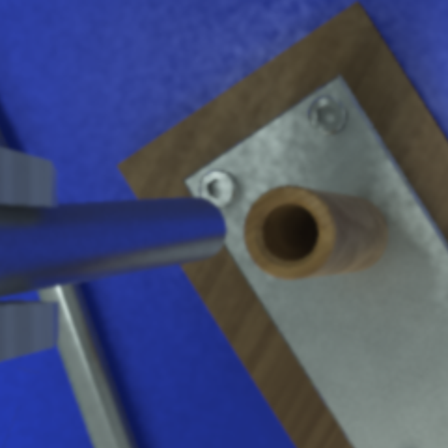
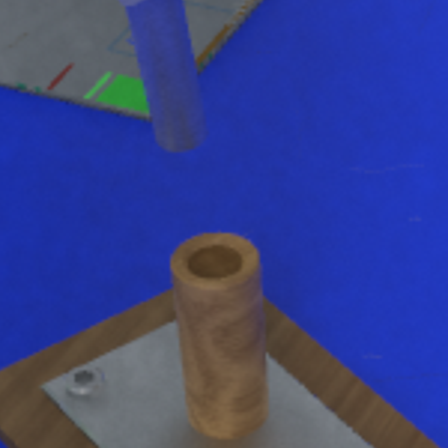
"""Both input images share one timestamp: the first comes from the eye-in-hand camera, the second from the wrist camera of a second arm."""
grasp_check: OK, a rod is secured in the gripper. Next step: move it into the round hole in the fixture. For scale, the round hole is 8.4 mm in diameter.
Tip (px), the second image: [182, 134]
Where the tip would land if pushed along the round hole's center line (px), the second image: [194, 258]
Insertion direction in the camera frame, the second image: [0.00, 0.71, 0.71]
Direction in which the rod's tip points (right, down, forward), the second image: [0.07, 0.64, 0.76]
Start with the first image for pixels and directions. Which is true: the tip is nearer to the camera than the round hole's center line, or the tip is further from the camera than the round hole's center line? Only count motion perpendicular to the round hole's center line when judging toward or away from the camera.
Further
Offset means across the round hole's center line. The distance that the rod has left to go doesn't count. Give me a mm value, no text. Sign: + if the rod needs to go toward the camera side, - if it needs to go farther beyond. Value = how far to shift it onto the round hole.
3.2
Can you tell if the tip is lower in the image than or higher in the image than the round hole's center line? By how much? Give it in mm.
Higher, 0.2 mm
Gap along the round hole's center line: 22.3 mm
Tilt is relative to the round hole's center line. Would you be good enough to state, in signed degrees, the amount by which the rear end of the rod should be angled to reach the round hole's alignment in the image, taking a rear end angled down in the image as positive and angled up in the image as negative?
-4°
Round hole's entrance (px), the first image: [288, 232]
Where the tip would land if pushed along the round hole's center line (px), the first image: [266, 230]
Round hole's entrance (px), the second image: [215, 258]
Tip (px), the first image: [196, 228]
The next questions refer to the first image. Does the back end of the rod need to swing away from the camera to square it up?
No
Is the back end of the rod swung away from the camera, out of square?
Yes
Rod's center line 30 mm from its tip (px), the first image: [12, 250]
